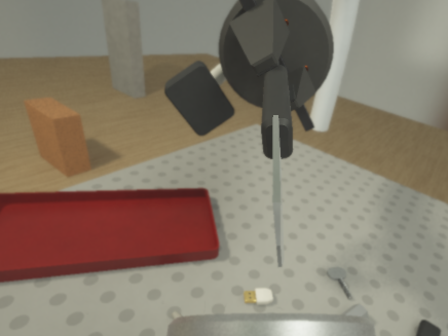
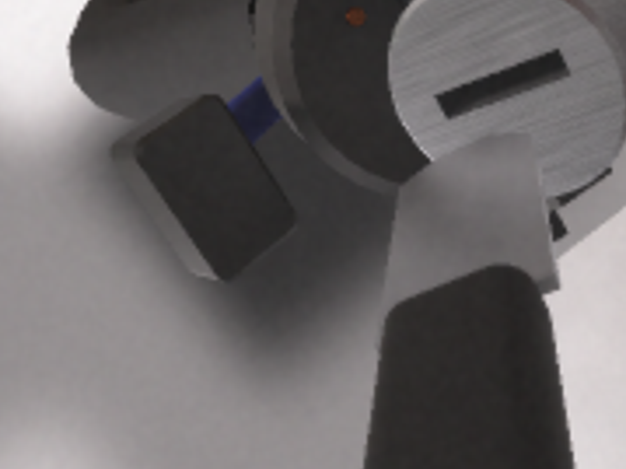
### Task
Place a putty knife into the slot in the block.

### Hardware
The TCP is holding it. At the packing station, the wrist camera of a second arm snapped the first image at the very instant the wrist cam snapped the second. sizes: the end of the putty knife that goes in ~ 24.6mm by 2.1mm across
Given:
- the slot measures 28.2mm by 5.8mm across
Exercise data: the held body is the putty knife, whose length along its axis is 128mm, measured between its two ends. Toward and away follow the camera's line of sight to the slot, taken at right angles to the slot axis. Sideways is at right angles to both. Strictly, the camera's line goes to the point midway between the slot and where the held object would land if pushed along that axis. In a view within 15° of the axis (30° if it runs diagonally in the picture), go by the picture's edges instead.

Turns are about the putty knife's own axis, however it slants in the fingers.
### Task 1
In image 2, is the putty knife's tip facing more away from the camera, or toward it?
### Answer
away
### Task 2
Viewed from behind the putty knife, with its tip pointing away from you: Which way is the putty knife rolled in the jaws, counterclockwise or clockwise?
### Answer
counterclockwise
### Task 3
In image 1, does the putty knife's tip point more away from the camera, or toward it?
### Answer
toward
